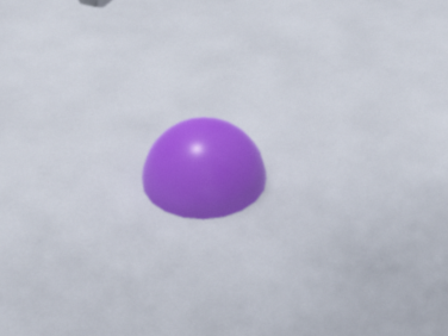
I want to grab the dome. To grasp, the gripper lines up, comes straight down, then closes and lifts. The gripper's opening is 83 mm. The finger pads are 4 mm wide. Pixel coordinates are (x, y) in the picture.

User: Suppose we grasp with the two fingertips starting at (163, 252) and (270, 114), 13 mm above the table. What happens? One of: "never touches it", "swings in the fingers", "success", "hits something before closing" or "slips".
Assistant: slips
